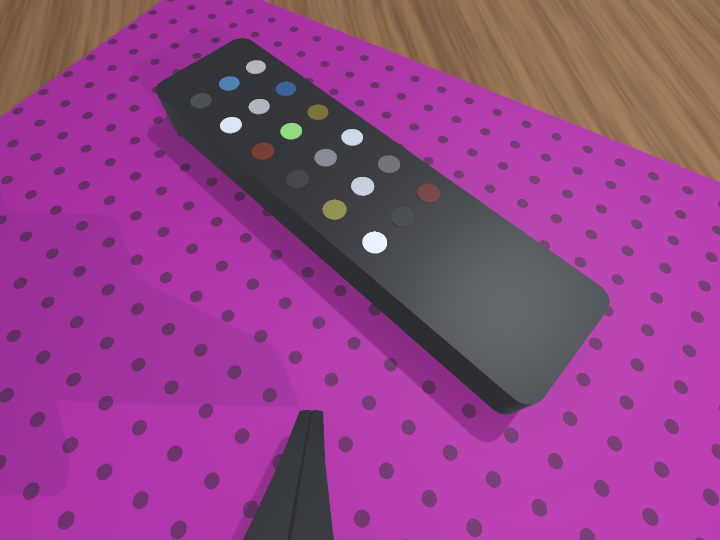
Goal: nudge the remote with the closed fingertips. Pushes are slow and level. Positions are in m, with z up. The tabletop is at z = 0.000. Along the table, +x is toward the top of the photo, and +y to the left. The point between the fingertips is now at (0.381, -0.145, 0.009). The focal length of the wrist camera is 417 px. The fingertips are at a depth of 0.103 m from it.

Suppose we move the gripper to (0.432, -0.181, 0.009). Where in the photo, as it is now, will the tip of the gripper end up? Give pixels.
(442, 244)

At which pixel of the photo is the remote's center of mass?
(353, 195)

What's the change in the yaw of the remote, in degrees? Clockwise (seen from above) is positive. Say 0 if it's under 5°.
-18

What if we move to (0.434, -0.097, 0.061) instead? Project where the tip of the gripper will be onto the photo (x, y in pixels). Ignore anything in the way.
(50, 90)
